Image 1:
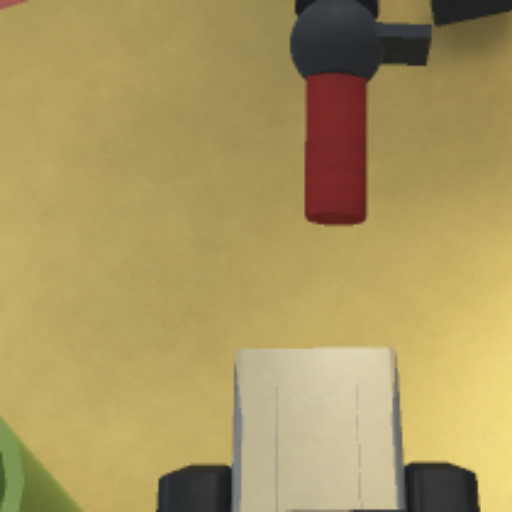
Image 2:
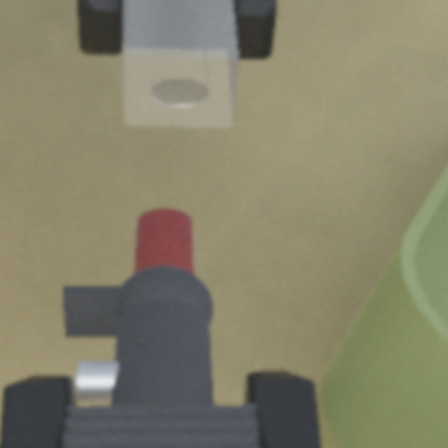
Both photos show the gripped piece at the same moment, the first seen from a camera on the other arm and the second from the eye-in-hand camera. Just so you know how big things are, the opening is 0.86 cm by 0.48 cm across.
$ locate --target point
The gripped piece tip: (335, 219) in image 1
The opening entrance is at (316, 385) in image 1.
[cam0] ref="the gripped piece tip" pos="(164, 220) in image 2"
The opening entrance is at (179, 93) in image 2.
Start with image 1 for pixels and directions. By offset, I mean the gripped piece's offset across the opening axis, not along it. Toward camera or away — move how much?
1.2 mm toward the camera.

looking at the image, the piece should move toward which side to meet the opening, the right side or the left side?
the left side

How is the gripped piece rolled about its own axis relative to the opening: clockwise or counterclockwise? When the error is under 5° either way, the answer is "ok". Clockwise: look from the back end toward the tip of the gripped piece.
ok

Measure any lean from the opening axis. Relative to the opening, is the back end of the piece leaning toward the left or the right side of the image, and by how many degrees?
Toward the right side, 2 degrees

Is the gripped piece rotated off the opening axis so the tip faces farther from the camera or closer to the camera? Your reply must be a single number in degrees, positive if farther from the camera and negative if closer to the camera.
19

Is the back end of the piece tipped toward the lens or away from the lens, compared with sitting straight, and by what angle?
Toward the lens, 19°
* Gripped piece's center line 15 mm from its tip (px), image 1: (336, 105)
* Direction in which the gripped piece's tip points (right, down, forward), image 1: [0.00, 0.98, -0.21]
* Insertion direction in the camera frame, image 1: [0.05, 0.86, -0.51]
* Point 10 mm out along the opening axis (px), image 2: (181, 138)
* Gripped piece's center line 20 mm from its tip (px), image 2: (163, 295)
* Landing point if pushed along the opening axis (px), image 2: (161, 98)
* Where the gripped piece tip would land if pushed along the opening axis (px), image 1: (341, 391)
